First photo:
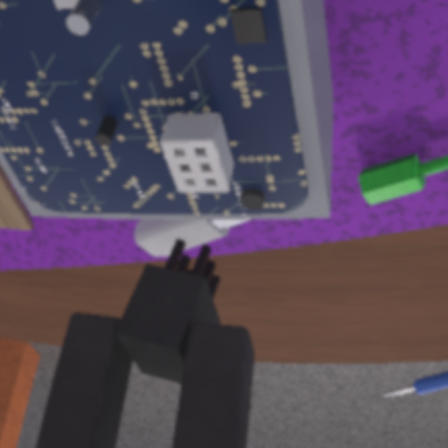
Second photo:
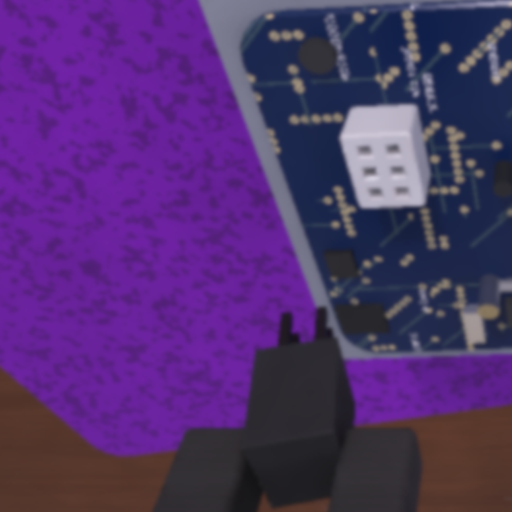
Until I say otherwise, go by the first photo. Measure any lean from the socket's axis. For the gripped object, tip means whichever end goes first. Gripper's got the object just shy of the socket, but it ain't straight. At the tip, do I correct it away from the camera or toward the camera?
Away
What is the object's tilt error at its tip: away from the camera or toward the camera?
The tip is off by 3° toward the camera.
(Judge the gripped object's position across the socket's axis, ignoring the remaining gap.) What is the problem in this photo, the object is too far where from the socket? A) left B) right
B
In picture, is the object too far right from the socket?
Yes
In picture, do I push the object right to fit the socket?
No
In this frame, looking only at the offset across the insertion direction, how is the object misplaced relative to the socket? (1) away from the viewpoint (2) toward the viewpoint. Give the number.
2
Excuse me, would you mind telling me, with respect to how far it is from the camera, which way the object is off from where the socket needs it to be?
Too near the camera
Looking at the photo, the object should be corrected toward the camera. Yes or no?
No
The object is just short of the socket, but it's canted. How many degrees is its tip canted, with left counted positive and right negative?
-11°
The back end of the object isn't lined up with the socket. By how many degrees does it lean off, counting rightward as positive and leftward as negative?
-11°
